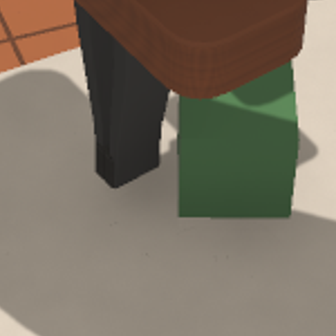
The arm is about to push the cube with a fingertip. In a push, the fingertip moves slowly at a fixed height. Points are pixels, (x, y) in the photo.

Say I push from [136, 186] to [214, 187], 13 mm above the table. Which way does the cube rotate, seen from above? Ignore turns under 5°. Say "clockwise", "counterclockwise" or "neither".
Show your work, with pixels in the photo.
In the photo, it goes mostly right.
The center of mass is at [235, 138]. Projected to the push's height, it's at [233, 157].
The push's line passes below the center of mass.
Pushing right, below the center of mass, turns it counterclockwise.
Answer: counterclockwise
